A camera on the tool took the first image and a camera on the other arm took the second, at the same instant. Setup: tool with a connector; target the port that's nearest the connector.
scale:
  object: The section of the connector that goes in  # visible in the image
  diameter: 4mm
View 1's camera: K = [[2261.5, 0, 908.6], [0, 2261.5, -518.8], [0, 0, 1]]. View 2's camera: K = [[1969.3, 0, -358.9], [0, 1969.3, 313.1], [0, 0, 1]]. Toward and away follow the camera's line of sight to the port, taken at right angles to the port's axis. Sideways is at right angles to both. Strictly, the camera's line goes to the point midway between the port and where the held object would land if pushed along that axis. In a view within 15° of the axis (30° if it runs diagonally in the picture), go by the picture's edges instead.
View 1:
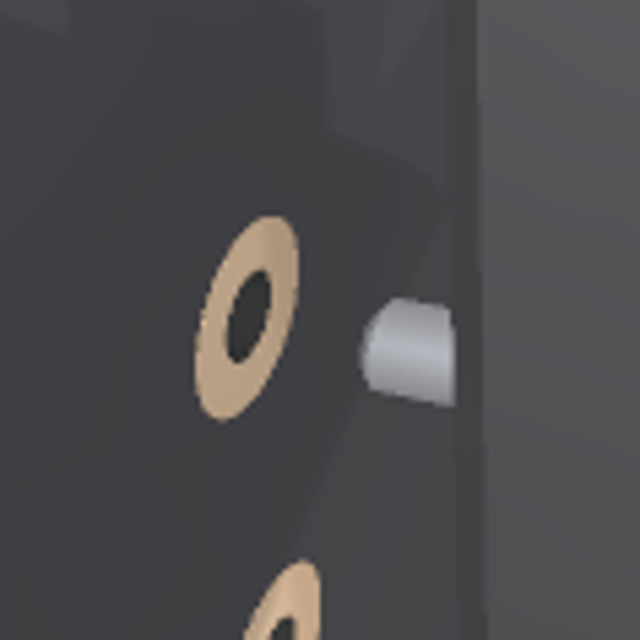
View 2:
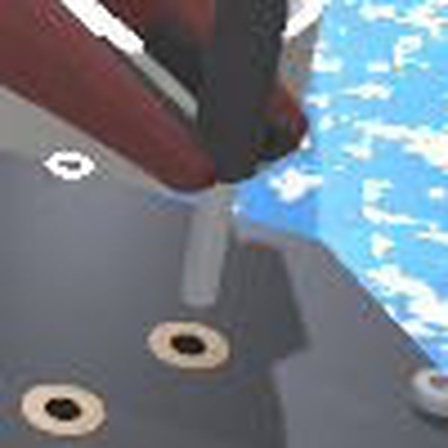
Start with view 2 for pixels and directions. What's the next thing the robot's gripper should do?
It's lined up and straight, so guide it straight in.
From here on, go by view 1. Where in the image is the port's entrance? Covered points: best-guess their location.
(248, 316)
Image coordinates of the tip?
(374, 341)
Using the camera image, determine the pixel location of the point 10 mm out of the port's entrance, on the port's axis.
(446, 356)
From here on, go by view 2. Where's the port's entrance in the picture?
(188, 345)
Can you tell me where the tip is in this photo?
(196, 300)
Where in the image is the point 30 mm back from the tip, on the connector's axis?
(240, 67)
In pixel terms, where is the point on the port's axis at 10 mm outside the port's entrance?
(201, 274)
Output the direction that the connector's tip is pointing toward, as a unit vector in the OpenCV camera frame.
[0.01, 0.81, 0.58]
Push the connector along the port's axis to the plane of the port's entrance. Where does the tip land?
(188, 345)
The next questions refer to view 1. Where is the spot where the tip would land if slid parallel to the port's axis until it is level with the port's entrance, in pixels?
(249, 316)
